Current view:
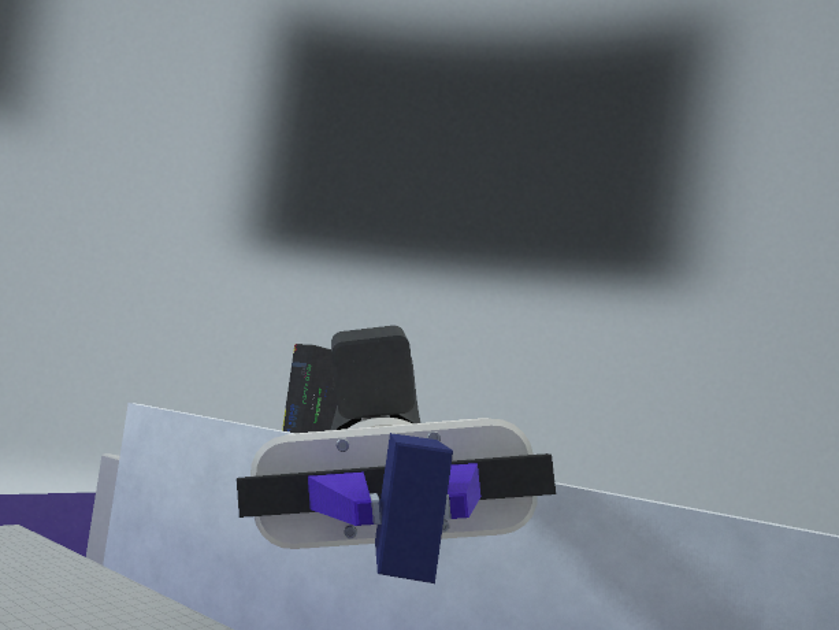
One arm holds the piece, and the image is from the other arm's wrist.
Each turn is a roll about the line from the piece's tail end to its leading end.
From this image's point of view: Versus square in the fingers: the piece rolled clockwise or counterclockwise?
Clockwise
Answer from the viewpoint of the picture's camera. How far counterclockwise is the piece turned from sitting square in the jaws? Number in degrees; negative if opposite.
-13
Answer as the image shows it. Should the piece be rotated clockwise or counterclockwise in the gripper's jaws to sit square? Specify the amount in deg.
Counterclockwise, 13°
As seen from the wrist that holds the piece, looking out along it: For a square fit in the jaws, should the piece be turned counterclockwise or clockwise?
Clockwise
